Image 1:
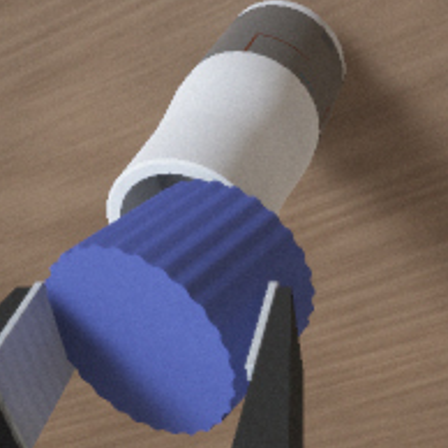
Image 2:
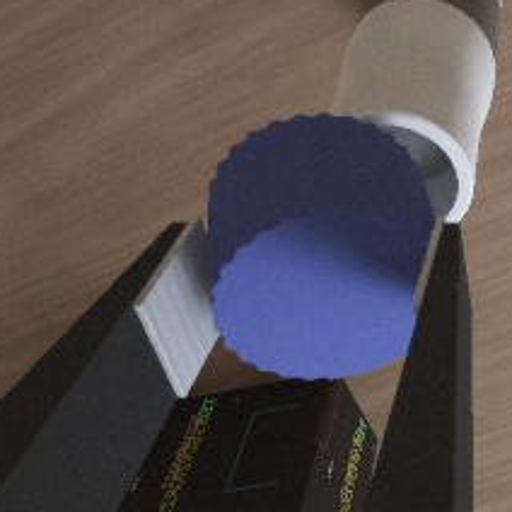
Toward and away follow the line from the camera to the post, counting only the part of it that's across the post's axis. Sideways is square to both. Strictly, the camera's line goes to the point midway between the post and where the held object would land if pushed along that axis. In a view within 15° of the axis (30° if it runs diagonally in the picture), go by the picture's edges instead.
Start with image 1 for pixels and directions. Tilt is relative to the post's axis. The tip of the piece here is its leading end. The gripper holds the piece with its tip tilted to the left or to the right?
The tip is tilted to the right.
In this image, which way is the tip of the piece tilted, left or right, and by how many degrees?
Right, 17.0 degrees
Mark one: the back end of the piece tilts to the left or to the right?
left
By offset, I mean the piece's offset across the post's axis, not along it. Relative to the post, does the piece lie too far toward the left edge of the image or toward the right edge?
It lies too far toward the right edge.
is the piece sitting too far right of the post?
yes
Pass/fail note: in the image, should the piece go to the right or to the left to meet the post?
To the left
